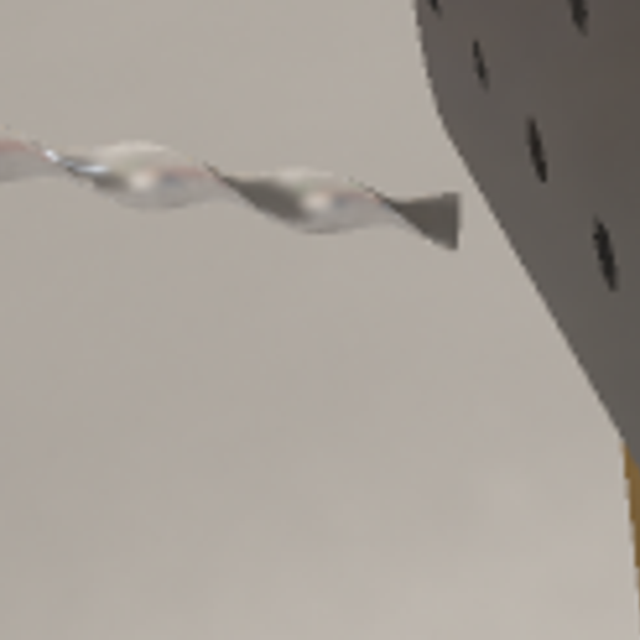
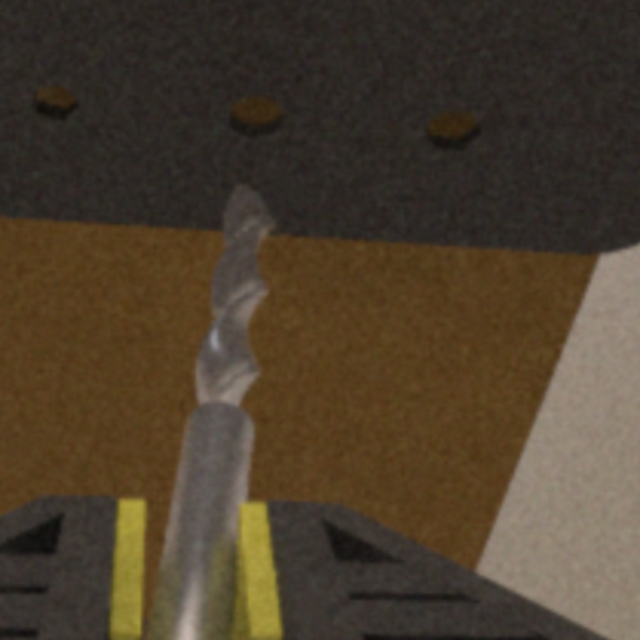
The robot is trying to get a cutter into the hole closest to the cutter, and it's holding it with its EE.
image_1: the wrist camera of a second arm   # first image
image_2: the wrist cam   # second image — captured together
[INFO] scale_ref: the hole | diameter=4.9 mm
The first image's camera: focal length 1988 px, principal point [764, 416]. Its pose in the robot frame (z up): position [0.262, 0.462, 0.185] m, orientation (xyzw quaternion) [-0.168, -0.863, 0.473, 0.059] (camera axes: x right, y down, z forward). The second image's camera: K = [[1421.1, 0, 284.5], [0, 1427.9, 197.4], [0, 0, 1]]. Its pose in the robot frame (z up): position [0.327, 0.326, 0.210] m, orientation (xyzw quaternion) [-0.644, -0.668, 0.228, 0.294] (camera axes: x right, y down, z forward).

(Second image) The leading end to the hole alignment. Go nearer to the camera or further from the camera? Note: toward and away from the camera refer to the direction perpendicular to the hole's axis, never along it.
nearer
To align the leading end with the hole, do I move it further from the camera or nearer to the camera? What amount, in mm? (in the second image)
4.3 mm nearer
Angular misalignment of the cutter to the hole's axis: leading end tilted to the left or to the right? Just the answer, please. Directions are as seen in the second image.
right
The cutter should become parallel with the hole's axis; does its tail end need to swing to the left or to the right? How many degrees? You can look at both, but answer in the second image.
3.3° right
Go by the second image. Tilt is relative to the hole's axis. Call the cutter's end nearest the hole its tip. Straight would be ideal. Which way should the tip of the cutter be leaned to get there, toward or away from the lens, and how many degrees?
Toward the lens, 20.5°
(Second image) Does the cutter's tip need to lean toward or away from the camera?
It needs to lean toward the camera.
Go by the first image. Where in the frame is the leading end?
[457, 222]
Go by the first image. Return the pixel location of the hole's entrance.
[536, 149]
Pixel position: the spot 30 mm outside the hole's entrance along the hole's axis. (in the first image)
[111, 237]
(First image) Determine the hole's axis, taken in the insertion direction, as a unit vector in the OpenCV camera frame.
[0.94, -0.23, 0.26]
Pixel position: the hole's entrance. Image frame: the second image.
[256, 117]
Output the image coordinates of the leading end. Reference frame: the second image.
[252, 205]
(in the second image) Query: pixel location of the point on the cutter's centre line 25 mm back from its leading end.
[229, 360]
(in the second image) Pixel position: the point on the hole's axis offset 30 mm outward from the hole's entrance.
[251, 397]
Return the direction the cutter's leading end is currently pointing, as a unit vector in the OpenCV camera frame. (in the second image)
[0.04, -0.44, 0.90]
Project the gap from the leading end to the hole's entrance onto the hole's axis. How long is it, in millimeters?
6.5 mm
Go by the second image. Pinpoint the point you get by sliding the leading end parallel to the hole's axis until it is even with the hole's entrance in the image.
[253, 152]
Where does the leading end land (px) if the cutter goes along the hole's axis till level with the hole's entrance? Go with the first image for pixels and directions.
[543, 204]
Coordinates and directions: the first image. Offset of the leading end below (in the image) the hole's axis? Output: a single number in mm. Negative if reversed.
4.0
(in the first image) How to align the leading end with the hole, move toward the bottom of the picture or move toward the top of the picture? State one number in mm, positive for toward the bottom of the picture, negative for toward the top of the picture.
-4.0
